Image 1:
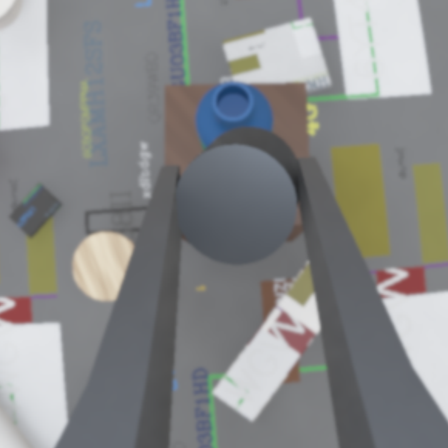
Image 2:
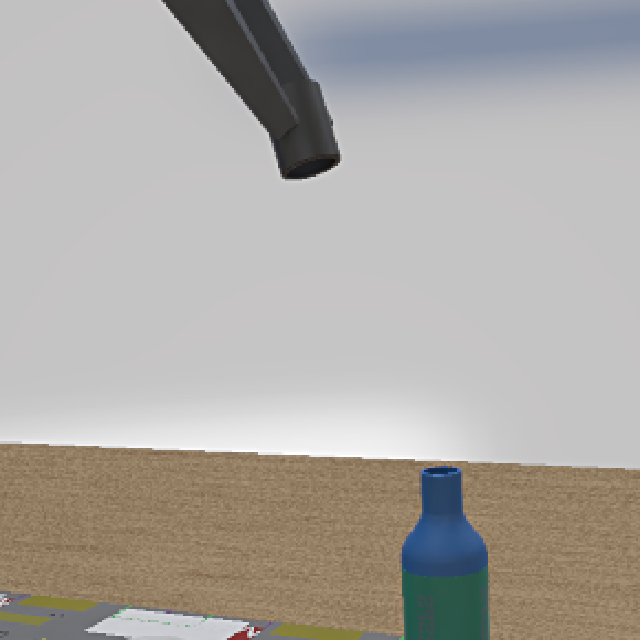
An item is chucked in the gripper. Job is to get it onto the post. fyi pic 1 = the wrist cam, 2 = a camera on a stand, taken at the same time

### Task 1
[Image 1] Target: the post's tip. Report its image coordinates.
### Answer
(232, 101)
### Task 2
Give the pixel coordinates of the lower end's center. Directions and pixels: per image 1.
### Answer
(249, 177)
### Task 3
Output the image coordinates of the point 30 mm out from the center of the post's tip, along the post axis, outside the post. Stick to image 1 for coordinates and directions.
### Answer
(230, 68)
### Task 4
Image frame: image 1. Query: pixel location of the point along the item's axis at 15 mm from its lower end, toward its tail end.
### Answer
(238, 198)
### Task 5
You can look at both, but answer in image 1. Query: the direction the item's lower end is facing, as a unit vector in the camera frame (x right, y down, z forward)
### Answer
[0.15, -0.18, 0.97]
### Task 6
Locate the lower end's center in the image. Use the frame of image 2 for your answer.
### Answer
(311, 168)
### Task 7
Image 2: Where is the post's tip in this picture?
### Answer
(440, 470)
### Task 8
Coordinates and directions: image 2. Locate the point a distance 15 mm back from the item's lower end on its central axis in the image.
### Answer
(294, 110)
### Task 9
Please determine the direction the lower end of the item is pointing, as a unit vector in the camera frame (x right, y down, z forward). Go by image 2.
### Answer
[0.28, 0.96, -0.02]
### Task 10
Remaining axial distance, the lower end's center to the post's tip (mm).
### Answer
76.1 mm
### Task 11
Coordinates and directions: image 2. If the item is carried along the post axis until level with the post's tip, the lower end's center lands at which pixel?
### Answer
(328, 466)
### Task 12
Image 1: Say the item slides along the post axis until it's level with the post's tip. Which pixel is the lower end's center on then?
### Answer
(248, 219)
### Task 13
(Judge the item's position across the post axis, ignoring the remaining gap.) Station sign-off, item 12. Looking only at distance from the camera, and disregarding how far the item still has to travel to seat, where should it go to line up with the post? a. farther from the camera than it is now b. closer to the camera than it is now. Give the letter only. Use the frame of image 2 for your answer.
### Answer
b
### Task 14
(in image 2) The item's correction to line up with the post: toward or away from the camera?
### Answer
Toward
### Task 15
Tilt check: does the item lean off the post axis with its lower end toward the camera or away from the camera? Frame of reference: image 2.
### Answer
Toward
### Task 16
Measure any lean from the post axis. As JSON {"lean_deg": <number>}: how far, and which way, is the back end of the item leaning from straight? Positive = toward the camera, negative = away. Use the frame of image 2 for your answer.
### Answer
{"lean_deg": -13.9}
